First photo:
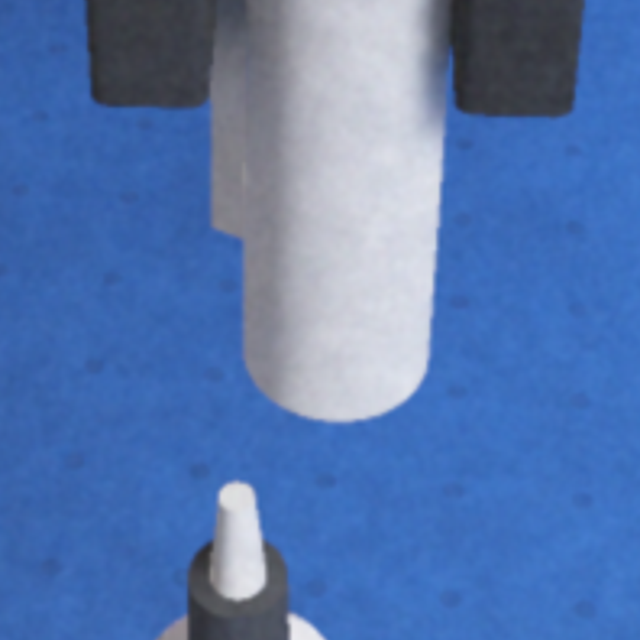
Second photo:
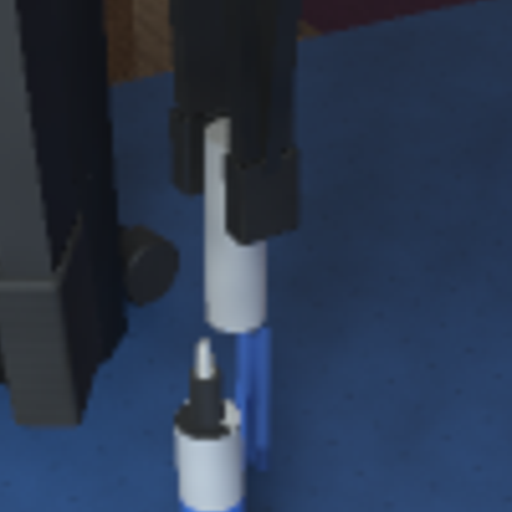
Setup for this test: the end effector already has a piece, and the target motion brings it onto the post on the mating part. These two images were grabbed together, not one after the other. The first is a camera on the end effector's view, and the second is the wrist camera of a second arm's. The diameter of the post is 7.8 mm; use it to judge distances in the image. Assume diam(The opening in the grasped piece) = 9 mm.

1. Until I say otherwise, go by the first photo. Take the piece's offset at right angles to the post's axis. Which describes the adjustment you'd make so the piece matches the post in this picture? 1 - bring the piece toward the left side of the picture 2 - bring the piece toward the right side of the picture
1

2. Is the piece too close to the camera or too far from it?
Too far
